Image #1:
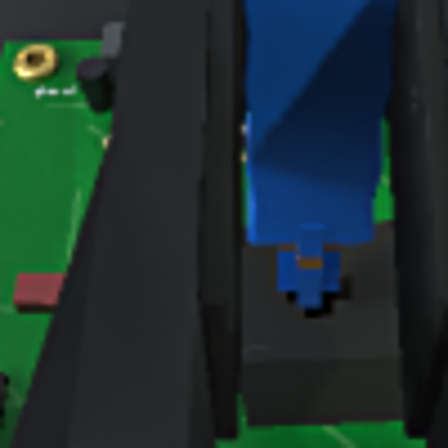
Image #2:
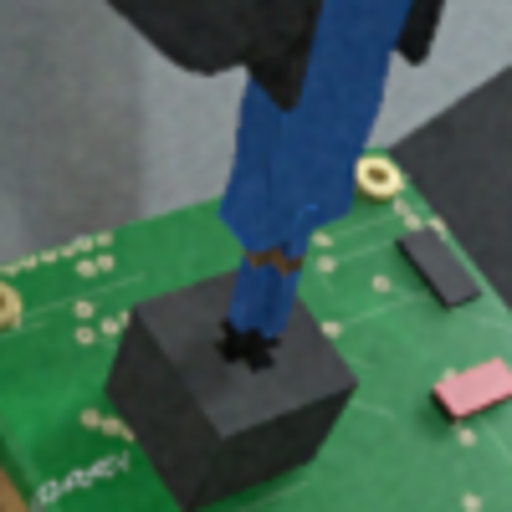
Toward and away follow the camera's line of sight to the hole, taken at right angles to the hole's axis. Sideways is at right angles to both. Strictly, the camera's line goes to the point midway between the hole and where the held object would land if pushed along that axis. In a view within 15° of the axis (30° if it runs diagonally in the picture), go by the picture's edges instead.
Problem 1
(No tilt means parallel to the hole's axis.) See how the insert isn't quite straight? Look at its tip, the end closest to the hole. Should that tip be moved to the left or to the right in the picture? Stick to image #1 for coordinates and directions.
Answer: Right

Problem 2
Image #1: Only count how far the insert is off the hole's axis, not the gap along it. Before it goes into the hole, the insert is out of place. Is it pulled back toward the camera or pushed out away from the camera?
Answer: Pulled back

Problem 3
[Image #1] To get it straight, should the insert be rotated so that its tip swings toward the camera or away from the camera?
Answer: Toward the camera

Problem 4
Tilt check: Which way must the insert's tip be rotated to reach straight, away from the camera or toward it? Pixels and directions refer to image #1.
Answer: The tip must be rotated 7° toward the camera.

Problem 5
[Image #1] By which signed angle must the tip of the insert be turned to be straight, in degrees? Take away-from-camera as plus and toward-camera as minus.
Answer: -7°

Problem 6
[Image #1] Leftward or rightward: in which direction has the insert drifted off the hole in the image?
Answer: Leftward

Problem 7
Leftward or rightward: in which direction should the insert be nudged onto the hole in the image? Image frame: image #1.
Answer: Rightward

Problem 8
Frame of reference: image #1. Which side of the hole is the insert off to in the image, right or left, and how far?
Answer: Left, 1.0 mm
